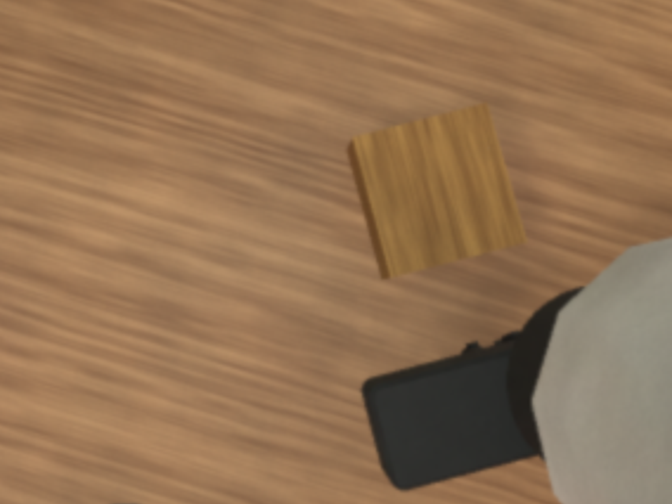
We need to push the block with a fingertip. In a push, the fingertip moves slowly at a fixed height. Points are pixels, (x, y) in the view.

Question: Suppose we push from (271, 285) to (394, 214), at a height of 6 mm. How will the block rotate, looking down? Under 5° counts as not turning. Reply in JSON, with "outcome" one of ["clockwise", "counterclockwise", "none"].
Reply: {"outcome": "none"}
